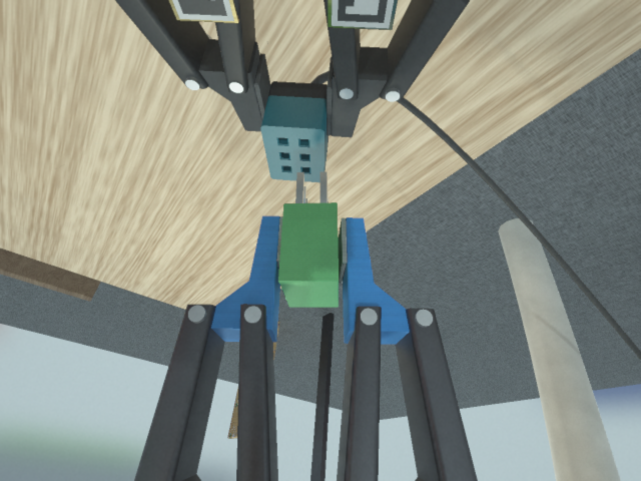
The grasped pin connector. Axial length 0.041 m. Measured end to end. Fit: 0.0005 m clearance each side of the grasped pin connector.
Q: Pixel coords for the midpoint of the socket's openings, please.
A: [295, 157]
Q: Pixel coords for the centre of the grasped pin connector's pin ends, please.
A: [313, 188]
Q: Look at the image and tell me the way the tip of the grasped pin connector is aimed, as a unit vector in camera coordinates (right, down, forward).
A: [0.01, -0.88, 0.48]
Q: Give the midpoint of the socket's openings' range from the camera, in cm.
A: 14.2 cm
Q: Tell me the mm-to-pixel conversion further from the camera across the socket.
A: 1.7
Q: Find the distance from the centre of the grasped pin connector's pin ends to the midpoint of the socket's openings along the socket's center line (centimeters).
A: 1.54 cm
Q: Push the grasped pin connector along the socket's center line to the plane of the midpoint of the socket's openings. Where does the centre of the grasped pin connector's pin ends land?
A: [317, 155]
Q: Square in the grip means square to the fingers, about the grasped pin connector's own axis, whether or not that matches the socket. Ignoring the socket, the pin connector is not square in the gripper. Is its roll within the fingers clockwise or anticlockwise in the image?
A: Anticlockwise
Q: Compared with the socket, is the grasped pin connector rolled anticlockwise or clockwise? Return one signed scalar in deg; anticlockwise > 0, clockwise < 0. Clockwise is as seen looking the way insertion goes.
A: +2
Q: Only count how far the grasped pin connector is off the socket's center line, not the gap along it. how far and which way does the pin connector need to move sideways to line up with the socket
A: 8.7 mm left
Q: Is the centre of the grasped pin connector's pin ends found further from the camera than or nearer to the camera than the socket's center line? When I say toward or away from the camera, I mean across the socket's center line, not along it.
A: Nearer
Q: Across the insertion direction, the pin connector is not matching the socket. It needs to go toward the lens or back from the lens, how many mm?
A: Back from the lens, 2.7 mm.
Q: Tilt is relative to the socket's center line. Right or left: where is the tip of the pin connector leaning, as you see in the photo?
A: left
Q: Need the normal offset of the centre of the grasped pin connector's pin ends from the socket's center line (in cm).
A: 0.91 cm
